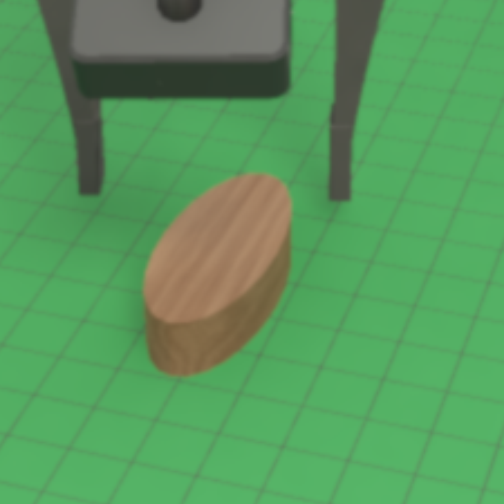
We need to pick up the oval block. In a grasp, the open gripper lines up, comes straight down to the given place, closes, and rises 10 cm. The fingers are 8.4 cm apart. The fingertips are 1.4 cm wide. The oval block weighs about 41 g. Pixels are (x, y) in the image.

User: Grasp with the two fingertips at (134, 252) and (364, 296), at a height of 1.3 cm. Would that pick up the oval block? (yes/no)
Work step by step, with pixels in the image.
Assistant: Way in: clear.
The fingers overlap it by 0.9 cm from their tips.
Width at the pads: 4.0 cm
Once gripped, the pads press on it head-on.
Weight: about 41 g
Center of mass: (220, 270), 0.2 cm horizontally from the middle of where it's gripped
The pads can hold that.
Answer: yes
